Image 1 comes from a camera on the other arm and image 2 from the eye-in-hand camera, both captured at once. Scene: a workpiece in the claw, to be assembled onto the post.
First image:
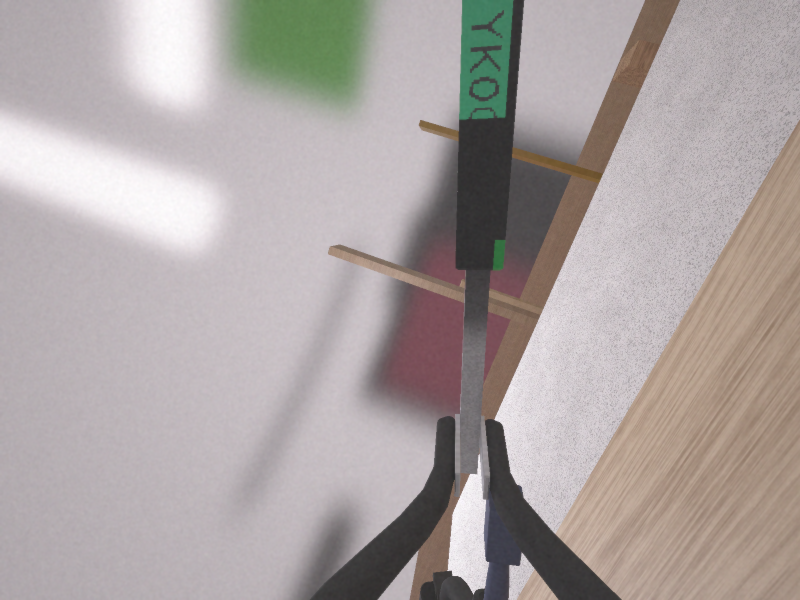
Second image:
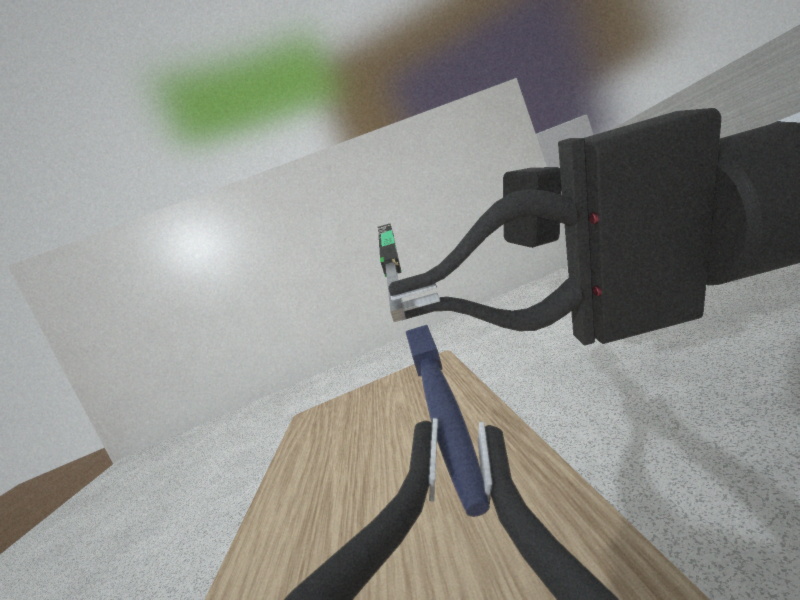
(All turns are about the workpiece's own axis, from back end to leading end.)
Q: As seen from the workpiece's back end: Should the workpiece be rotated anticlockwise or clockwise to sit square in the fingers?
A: Clockwise
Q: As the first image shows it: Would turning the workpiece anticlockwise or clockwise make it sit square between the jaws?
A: Anticlockwise
